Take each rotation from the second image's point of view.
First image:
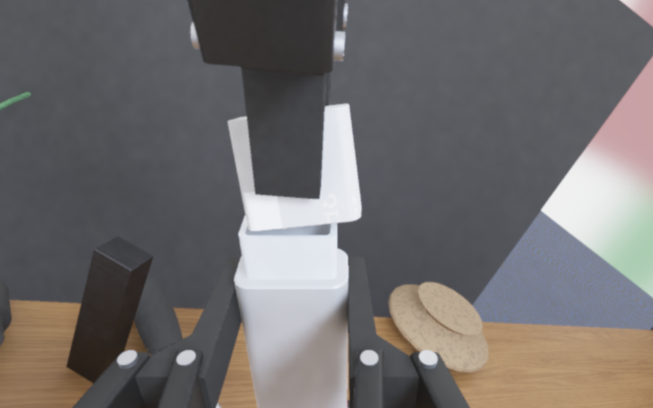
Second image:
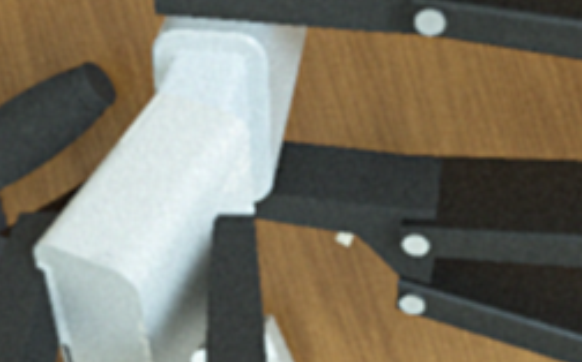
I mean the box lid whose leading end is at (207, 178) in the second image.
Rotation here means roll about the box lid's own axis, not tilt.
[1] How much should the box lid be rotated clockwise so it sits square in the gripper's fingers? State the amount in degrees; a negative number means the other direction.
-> 3
